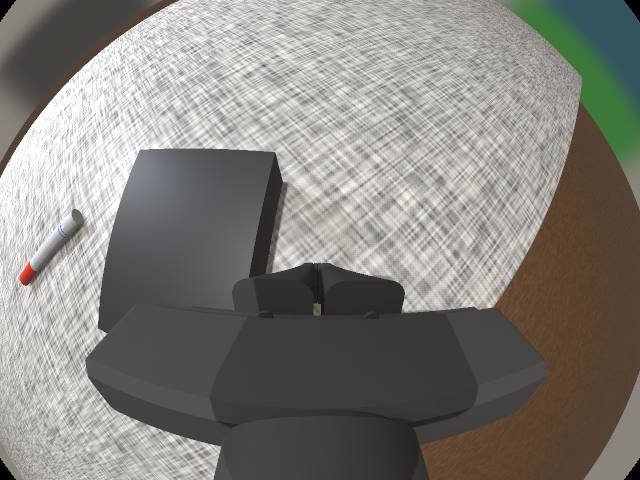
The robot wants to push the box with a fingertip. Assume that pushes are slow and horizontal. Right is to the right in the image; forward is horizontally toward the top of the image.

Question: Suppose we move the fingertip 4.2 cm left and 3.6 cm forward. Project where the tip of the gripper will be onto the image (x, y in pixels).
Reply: (243, 206)

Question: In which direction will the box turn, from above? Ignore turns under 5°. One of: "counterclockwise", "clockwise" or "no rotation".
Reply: counterclockwise
